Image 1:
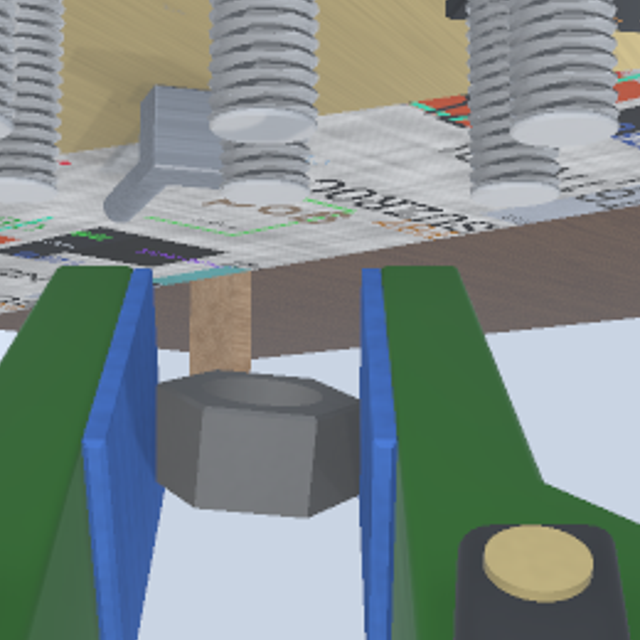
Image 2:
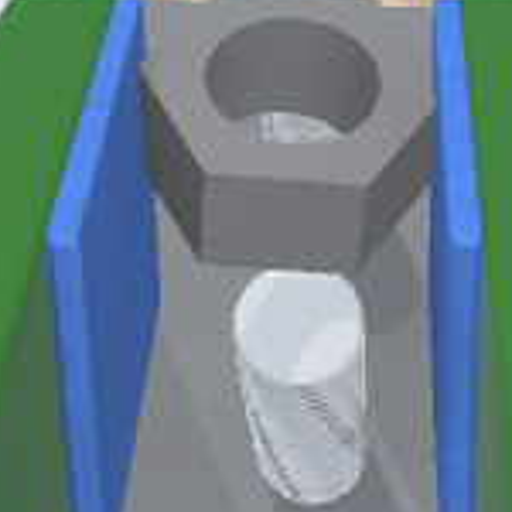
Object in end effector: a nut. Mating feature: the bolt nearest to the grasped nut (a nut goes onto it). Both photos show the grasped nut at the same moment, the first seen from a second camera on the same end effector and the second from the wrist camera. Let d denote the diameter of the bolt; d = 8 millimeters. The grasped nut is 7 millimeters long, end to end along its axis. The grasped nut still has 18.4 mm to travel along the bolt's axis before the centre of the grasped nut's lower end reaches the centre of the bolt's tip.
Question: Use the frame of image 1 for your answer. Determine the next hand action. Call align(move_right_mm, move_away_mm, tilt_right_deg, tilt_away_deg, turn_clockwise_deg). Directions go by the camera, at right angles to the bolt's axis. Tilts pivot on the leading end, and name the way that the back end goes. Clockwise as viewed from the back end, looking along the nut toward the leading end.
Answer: align(-0.1, -1.1, 5, -17, 0)
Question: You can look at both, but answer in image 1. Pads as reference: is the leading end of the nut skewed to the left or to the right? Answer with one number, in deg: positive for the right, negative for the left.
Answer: 6
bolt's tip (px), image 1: (263, 130)
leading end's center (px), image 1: (262, 391)
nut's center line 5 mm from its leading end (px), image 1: (256, 461)
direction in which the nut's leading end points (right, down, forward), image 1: [0.10, -0.98, -0.14]
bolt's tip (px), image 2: (298, 321)
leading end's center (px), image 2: (284, 173)
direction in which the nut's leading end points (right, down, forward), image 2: [-0.10, 0.71, 0.69]
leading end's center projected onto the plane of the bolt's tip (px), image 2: (297, 303)
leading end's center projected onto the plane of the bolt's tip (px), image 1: (264, 134)
